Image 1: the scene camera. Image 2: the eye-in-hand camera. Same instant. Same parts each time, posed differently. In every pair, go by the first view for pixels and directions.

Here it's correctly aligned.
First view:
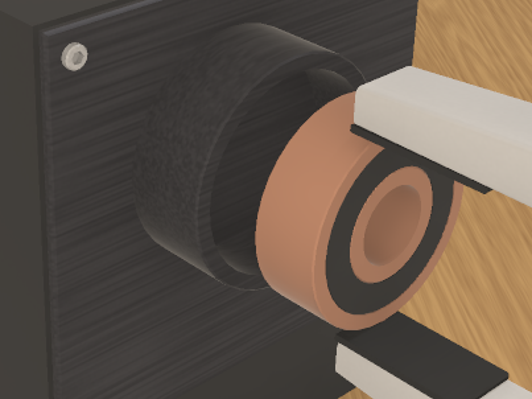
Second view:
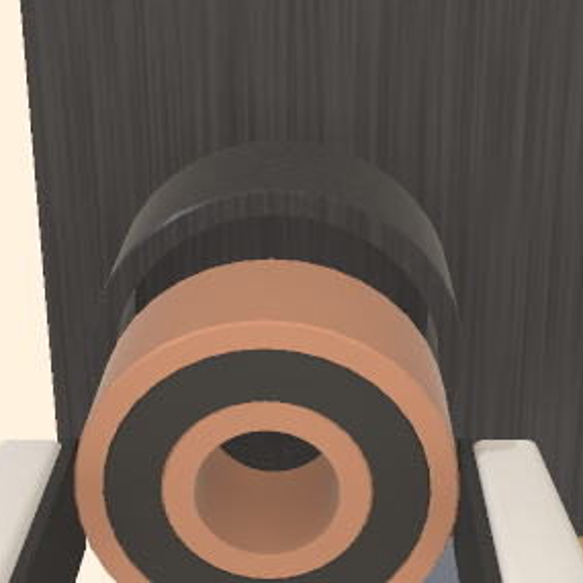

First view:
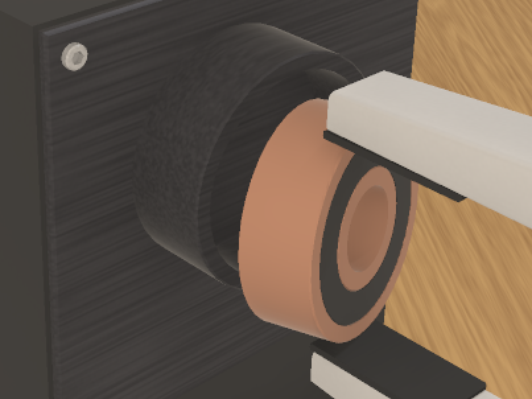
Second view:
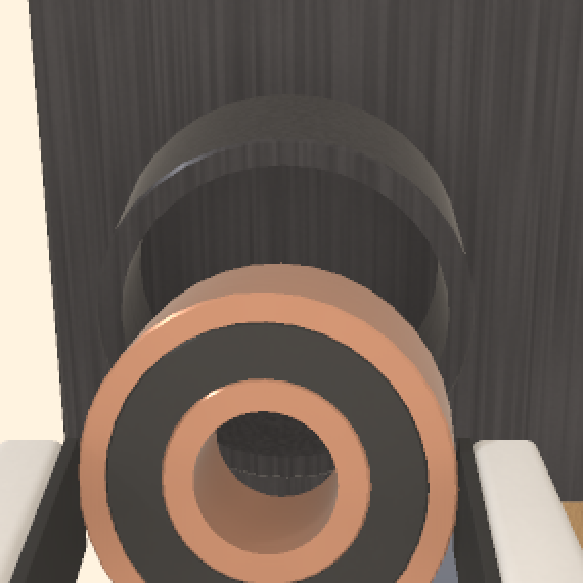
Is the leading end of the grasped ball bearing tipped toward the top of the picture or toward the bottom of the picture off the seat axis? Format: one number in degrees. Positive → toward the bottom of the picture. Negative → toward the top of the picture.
12
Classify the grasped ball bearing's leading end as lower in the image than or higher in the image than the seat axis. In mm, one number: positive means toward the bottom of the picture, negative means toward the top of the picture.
5.3
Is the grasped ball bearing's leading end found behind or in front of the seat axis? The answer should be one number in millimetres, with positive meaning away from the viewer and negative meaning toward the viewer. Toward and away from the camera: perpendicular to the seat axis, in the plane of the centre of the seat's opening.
-7.4
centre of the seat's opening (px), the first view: (291, 173)
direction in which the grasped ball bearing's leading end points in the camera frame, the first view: [-0.84, -0.20, 0.50]

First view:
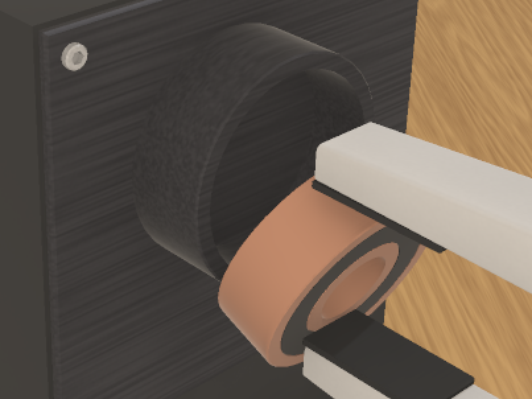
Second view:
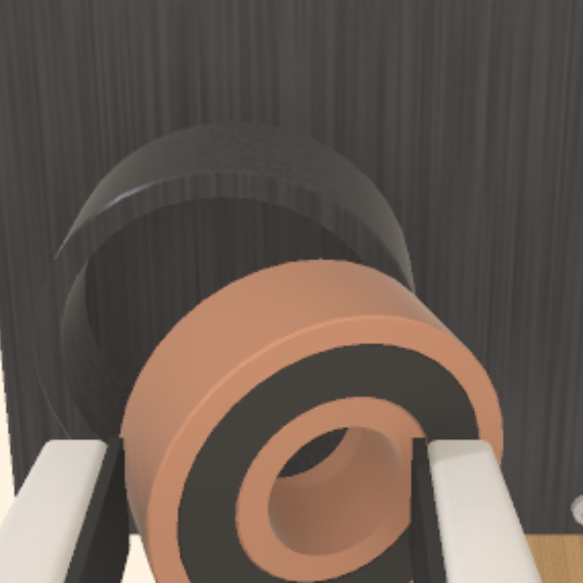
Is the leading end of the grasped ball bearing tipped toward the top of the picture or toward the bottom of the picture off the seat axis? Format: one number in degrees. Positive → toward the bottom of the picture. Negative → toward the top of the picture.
-17
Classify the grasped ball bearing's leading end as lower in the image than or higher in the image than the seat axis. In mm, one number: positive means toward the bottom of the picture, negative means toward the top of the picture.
9.1
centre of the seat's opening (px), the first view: (291, 173)
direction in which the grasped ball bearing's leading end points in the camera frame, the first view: [-0.63, -0.65, 0.42]
